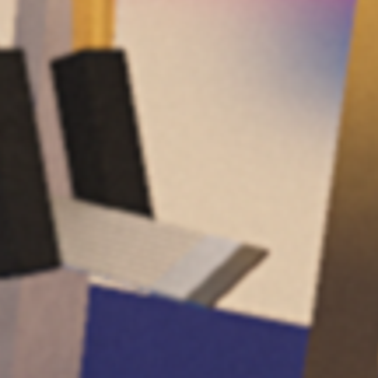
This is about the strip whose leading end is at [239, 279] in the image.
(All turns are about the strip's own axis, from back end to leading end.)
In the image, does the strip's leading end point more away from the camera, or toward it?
toward
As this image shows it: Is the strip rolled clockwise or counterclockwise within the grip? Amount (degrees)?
31° counterclockwise
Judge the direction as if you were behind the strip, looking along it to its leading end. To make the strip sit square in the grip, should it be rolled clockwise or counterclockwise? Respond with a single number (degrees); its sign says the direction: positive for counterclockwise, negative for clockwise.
31
